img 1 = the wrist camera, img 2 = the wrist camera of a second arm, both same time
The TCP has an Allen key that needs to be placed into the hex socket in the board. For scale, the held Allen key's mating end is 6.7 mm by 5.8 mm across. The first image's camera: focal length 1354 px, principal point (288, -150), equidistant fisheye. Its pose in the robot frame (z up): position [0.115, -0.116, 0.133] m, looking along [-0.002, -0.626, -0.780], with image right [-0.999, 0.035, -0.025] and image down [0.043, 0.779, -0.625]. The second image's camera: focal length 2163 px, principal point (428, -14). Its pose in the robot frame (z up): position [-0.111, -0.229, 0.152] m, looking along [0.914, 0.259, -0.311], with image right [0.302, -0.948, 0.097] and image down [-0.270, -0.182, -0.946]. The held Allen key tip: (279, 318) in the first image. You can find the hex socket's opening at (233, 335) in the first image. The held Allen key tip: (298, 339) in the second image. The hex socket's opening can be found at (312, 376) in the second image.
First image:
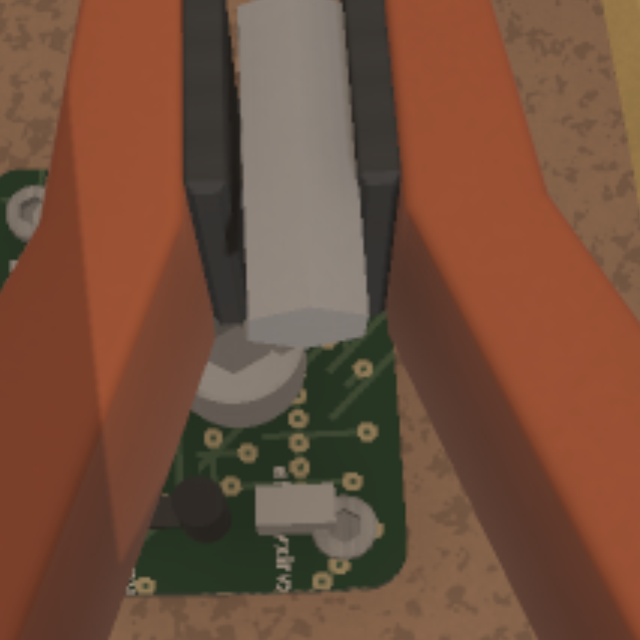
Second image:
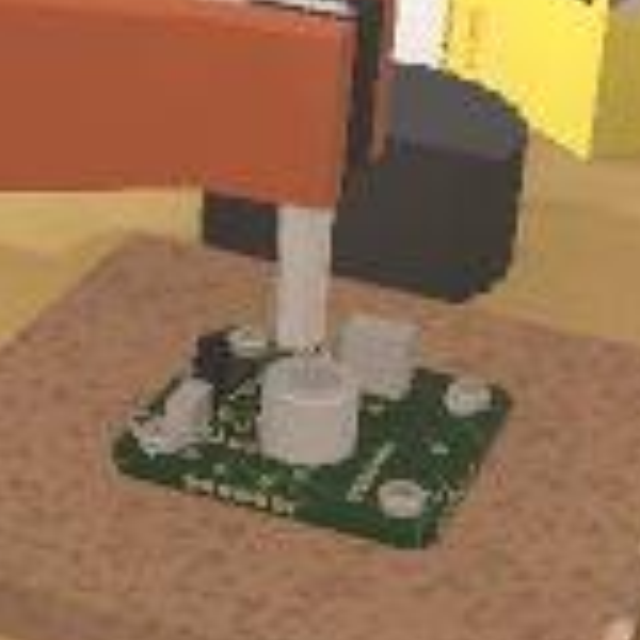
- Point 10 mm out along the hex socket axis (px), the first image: (225, 297)
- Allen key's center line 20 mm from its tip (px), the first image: (284, 226)
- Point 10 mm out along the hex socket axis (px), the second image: (319, 305)
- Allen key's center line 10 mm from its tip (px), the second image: (302, 268)
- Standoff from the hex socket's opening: 7.0 mm
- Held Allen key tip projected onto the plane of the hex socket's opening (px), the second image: (293, 389)
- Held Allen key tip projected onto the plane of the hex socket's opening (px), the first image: (281, 343)
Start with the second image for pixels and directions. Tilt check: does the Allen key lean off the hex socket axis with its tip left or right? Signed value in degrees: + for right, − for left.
1
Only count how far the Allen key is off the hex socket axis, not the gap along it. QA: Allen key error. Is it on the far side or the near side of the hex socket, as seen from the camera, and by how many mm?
Near side, 3.7 mm
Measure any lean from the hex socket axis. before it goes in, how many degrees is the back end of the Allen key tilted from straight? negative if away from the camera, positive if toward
+3°
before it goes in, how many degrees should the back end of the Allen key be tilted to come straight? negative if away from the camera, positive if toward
-3°
